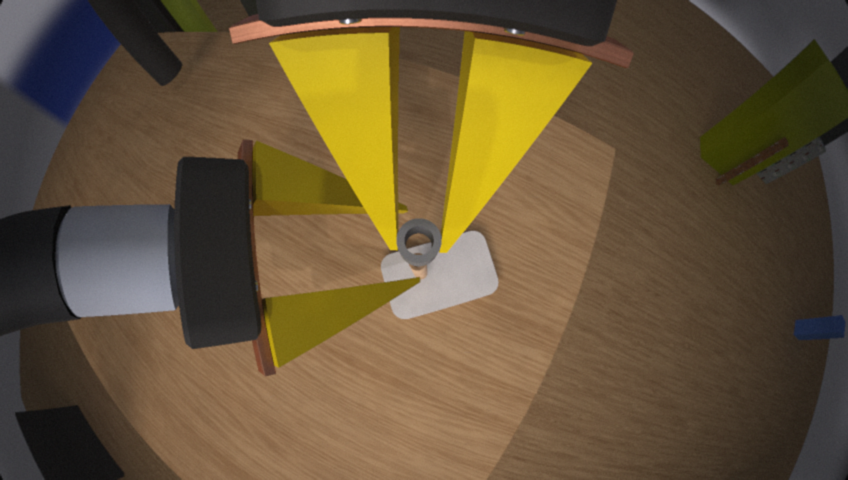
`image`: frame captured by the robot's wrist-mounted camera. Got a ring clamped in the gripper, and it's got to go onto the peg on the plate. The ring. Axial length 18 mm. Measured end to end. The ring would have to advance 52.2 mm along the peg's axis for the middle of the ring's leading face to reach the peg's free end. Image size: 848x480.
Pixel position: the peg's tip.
(417, 261)
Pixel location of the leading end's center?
(418, 246)
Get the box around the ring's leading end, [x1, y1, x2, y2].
[398, 226, 438, 266]
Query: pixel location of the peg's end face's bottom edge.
(417, 267)
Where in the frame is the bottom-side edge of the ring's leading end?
(418, 266)
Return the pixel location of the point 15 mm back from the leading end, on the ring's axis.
(419, 241)
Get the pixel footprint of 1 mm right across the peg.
1.5
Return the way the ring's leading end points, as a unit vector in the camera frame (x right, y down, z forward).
[-0.03, 0.17, 0.99]
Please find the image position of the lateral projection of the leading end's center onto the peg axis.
(412, 245)
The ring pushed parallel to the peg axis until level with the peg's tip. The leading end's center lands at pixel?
(422, 261)
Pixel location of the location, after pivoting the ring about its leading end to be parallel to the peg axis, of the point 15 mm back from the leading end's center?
(417, 239)
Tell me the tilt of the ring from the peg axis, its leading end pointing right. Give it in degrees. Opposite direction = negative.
-3
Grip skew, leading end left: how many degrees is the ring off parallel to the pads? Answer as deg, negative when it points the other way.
0
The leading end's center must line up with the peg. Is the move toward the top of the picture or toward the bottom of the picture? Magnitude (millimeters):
Up, 0.5 mm
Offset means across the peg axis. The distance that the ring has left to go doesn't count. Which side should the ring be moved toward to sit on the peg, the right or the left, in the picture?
left
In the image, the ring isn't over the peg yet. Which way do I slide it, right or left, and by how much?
Left, 3.2 mm
